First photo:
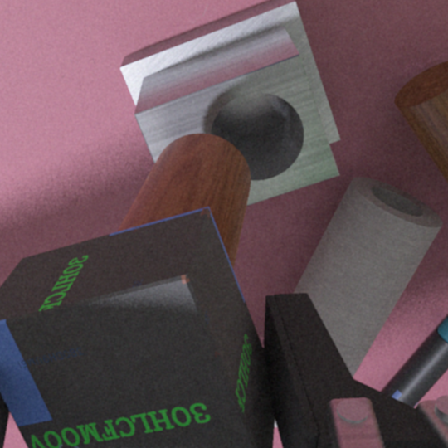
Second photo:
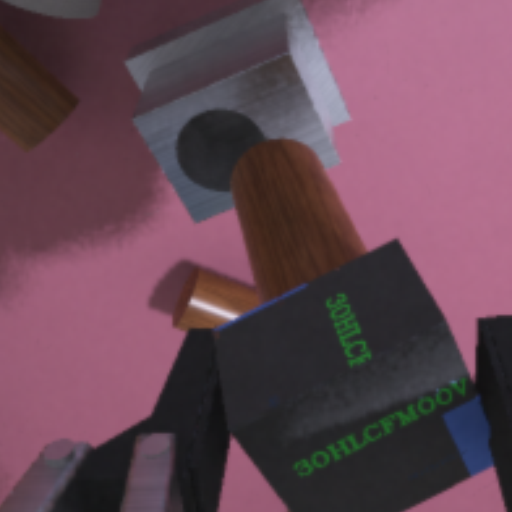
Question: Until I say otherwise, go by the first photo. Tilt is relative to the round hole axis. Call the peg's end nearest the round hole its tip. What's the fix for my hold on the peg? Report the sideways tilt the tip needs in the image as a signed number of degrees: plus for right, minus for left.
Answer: -8°

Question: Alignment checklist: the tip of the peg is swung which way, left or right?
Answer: right

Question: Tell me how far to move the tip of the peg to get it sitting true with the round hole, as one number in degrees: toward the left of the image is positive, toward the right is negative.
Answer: 8°

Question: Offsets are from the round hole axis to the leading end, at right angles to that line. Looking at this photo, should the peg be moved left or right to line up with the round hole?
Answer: It should be moved right.

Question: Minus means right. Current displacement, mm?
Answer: 19 mm

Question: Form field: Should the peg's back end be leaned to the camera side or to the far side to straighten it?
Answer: The back end should be leaned 2° to the far side.

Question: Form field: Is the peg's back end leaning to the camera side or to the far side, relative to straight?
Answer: The back end leans 2° to the camera side.

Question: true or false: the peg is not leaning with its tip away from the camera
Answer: false
